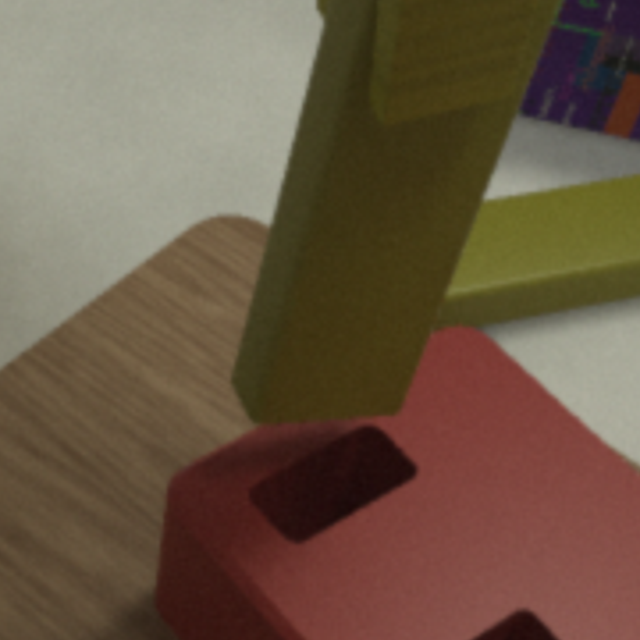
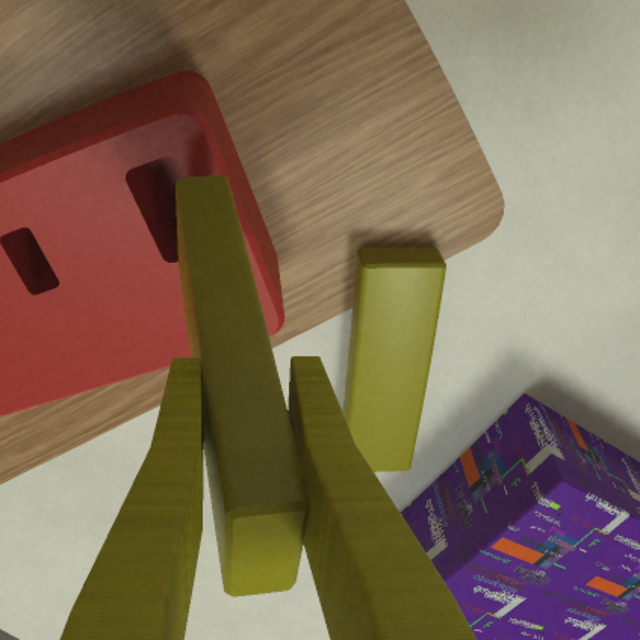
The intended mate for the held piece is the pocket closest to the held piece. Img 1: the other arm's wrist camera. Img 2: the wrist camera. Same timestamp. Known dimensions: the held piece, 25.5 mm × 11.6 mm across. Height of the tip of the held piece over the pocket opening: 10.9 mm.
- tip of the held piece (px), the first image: (314, 399)
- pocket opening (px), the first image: (333, 481)
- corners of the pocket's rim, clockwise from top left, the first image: (241, 491), (371, 419), (424, 472), (293, 548)
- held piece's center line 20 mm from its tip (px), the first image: (349, 291)
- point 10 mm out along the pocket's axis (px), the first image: (345, 441)
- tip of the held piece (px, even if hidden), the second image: (202, 222)
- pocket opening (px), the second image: (169, 211)
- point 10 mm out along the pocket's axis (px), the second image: (166, 230)
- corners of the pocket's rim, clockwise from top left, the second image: (121, 172), (173, 153), (215, 249), (165, 265)
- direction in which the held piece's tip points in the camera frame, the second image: [-0.11, -0.69, 0.71]
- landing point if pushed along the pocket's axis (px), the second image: (203, 202)
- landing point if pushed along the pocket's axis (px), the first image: (303, 445)
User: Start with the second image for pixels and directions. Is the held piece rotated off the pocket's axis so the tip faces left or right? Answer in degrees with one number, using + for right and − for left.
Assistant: -8
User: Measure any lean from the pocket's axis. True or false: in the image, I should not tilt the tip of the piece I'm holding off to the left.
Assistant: True
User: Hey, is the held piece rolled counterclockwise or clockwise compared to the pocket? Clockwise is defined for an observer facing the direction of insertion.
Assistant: clockwise
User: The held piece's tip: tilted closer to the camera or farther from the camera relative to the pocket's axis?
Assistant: closer
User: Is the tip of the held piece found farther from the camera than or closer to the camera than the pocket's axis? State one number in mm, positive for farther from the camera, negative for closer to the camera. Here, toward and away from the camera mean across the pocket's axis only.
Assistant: -3.3
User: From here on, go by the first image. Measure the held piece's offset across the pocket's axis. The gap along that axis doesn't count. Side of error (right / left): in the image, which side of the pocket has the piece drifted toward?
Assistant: Left
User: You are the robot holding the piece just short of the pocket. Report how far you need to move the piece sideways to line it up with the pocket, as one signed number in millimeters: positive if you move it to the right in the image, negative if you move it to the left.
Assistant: +6.2 mm
